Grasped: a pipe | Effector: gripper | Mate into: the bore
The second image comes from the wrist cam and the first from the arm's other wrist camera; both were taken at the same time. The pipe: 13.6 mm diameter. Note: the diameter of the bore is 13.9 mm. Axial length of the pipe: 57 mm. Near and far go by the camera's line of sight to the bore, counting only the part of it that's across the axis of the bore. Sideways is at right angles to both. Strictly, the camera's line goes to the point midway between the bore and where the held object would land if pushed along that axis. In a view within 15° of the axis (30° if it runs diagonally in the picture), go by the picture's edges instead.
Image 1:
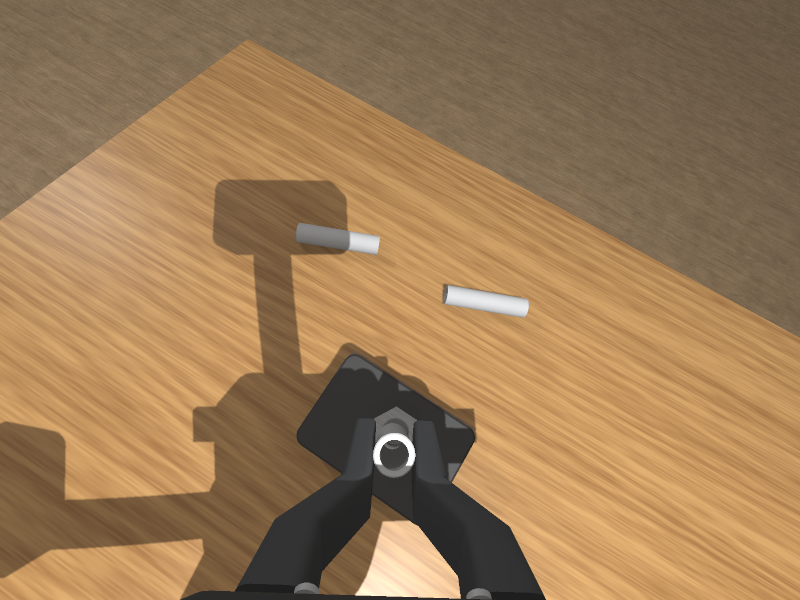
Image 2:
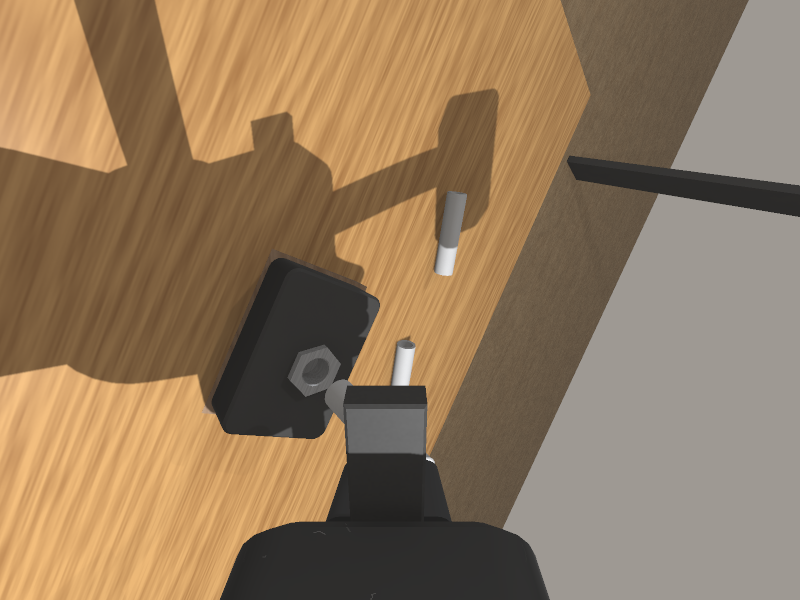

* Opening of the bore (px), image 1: (395, 432)
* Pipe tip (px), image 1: (392, 438)
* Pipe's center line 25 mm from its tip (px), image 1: (393, 444)
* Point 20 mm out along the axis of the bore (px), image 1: (396, 436)
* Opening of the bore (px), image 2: (316, 372)
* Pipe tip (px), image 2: (338, 393)
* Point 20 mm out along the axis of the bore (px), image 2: (335, 391)
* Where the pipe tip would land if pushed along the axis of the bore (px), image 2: (315, 369)
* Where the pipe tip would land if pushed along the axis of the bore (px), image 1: (391, 434)

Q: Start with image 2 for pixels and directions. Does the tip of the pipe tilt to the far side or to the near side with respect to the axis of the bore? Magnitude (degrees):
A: 0°

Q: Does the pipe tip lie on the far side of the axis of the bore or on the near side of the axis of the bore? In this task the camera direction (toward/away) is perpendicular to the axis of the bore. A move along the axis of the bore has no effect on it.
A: Near side

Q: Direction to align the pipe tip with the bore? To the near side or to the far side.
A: Far side
